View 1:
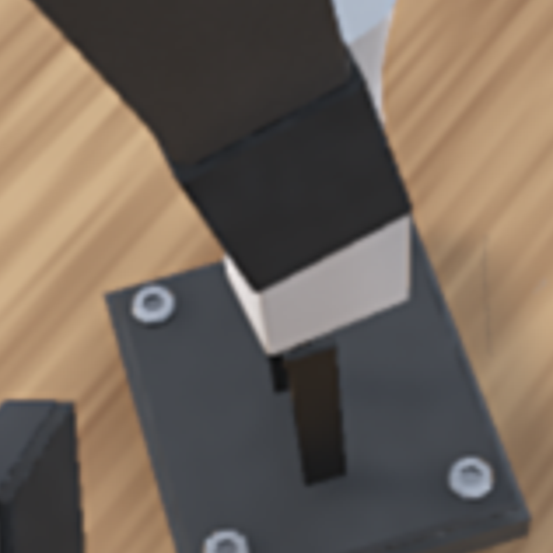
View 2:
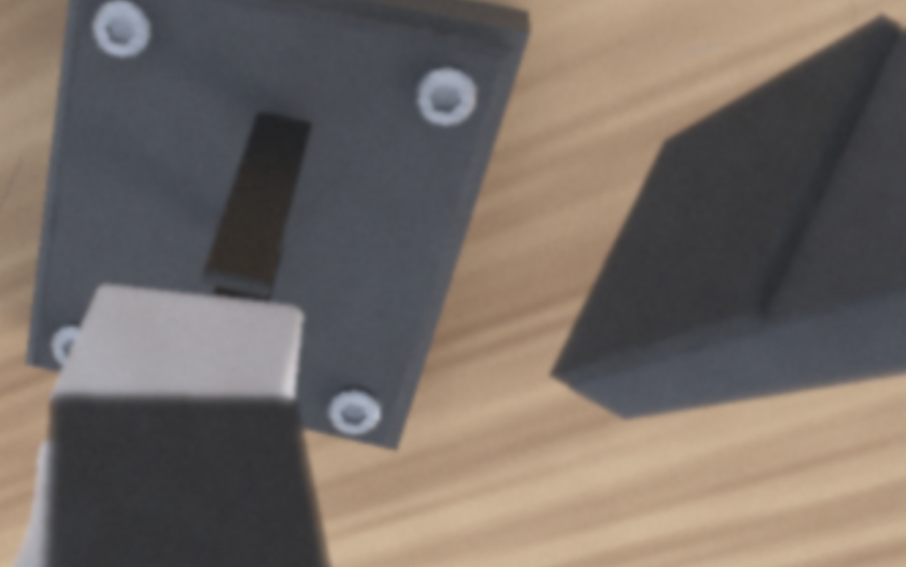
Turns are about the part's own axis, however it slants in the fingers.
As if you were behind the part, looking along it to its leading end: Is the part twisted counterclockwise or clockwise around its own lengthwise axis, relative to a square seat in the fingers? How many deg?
counterclockwise, 0.1 degrees
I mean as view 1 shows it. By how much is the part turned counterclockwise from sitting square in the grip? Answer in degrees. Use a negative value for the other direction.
0.1
